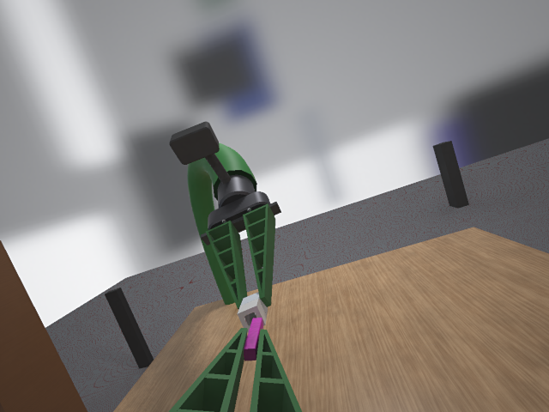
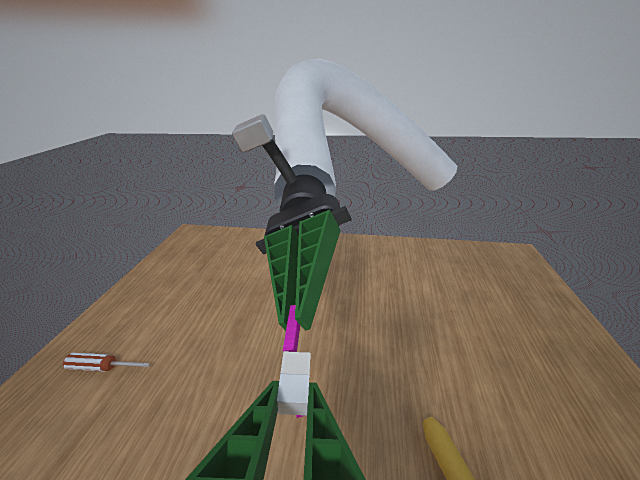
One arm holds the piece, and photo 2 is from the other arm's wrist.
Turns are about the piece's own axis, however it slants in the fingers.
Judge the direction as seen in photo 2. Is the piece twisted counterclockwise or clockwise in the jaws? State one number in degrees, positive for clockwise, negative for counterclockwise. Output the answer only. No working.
10.7
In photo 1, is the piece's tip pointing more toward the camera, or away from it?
Away
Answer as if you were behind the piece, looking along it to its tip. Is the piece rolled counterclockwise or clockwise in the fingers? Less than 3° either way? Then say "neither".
Counterclockwise
